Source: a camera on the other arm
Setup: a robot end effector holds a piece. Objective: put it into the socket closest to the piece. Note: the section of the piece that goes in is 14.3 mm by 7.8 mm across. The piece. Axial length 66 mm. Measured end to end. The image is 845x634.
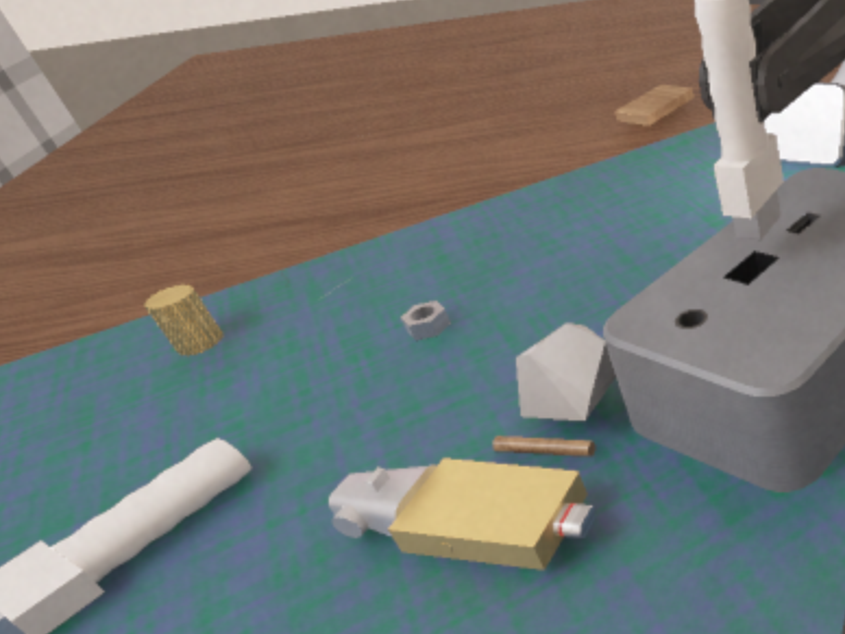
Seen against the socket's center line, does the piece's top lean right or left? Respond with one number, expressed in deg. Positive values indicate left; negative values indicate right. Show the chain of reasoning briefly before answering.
Tip at (759, 227)
50 mm back along its center line: (731, 58)
If it were straight, that would be at (731, 58)
The difference has a component of 0.0 px left
At about 3.92 px/mm, that's 0.0 / 3.92 = 0.0 mm
Its top leans asin(0.0 / 50) = 0° that way
=> 0
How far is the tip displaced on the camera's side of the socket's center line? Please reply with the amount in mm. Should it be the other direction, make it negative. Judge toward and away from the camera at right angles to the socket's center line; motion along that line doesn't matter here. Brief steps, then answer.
Tip at (759, 227), socket at (751, 267)
Gap along the axis ≈ 9.7 mm
Pushed straight in, it lands at (763, 255)
Its miss has a component of 9.8 px away from the camera
Scale that way ≈ 1.78 px/mm
Offset = 9.8 / 1.78 = 5.5 mm
=> -5.5
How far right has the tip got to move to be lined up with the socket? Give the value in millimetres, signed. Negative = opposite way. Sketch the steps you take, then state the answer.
Tip at (759, 227), socket at (751, 267)
Gap along the axis ≈ 9.7 mm
Pushed straight in, it lands at (763, 255)
Its miss has a component of 14.1 px right
Scale that way ≈ 3.4 px/mm
Offset = 14.1 / 3.4 = 4.1 mm
=> -4.1
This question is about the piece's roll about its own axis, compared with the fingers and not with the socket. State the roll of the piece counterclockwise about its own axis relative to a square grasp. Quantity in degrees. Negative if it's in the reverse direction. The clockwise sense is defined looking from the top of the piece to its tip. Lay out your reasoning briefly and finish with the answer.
Across its tip, its midline runs from (747, 225) to (770, 228)
Square in the fingers, that would run from (747, 225) to (770, 228)
So it's rolled about 0°
=> 0
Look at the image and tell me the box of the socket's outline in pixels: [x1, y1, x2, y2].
[721, 250, 780, 285]
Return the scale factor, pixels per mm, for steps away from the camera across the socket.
1.8
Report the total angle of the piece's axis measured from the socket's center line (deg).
0°
